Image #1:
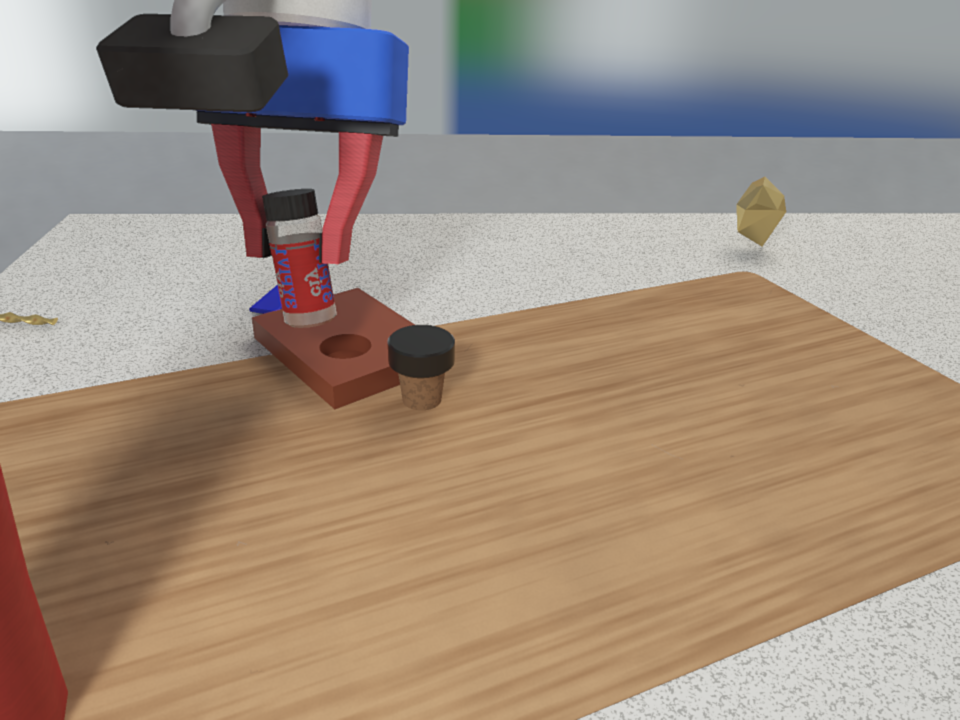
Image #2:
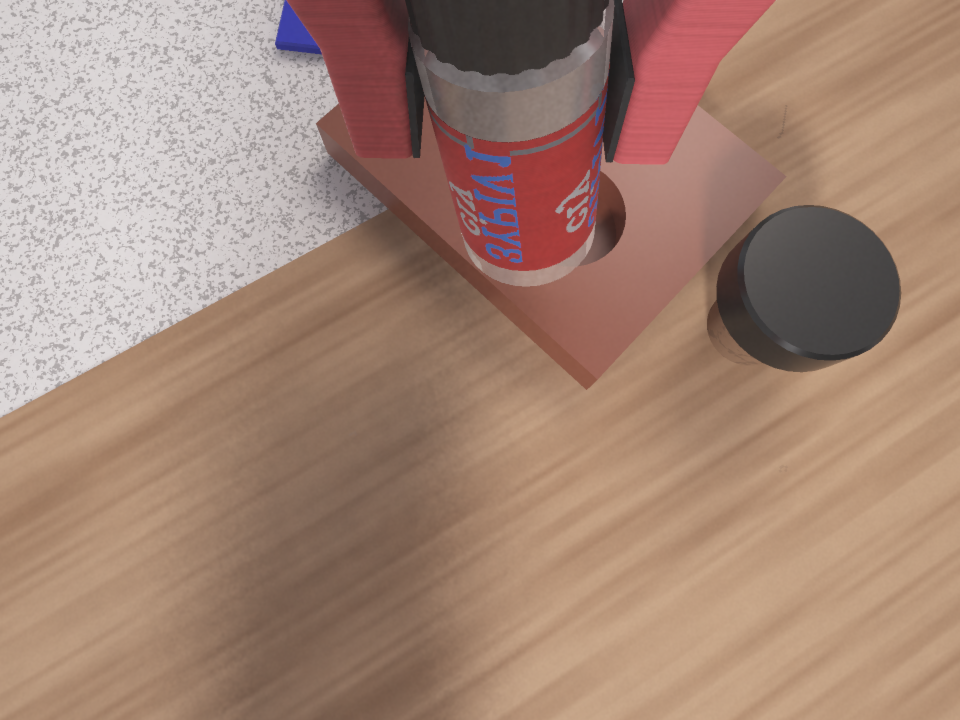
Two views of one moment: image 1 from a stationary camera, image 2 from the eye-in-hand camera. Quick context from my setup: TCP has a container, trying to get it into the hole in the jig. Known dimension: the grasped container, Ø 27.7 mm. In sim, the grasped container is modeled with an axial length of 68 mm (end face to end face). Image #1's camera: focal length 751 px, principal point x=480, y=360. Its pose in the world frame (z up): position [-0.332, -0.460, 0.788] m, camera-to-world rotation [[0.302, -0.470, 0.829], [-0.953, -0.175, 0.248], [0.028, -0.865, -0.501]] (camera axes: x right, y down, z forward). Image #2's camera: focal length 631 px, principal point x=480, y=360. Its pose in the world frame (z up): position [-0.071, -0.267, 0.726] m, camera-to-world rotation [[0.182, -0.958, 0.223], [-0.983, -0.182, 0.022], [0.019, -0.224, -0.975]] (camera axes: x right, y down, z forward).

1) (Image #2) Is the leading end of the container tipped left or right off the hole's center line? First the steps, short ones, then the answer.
Leading end at x=528, y=233
50 mm back along its center line: x=511, y=38
If it were straight, that would be at x=563, y=79
The difference has a component of 62.8 px left
At about 7.2 px/mm, that's 62.8 / 7.2 = 8.7 mm
Its back end leans asin(8.7 / 50) = 10° that way, so its leading end points right
Answer: right

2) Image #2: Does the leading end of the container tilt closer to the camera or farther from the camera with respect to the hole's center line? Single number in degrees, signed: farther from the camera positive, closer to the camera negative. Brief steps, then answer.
Leading end at x=528, y=233
50 mm back along its center line: x=511, y=38
If it were straight, that would be at x=563, y=79
The difference has a component of 31.4 px farther from the camera
At about 6.28 px/mm, that's 31.4 / 6.28 = 5.0 mm
Its back end leans asin(5.0 / 50) = 6° that way, so its leading end points closer to the camera
Answer: -6

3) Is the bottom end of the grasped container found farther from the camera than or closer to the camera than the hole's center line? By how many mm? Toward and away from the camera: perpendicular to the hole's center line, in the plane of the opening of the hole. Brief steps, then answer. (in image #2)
Image #2: leading end at x=528, y=233, hole at x=568, y=212
Image #1: leading end at x=311, y=320, hole at x=345, y=345
Let g be the gap along the axis, d the offset away from image #2's camera, and s the offset to the right in image #2
s ≈ -7.6 mm
In image #2 it looks -6.6 mm out along the axis: 0.46 g + 0.89 d + 0.04 s = -6.6
In image #1 it looks 14.8 mm out along the axis: 0.88 g + 0.4 d - 0.27 s = 14.8
Solving: g = 23.1 mm, d = -19.0 mm
Answer: closer, 19.0 mm
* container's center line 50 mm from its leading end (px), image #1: x=294, y=228
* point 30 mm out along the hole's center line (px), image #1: x=342, y=298
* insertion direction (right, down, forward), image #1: [-0.03, 0.87, 0.50]
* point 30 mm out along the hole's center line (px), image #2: x=590, y=147
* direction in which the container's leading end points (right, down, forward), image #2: [0.12, 0.36, 0.92]
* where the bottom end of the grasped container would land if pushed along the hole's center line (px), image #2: x=519, y=272
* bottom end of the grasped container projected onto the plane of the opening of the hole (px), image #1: x=314, y=358
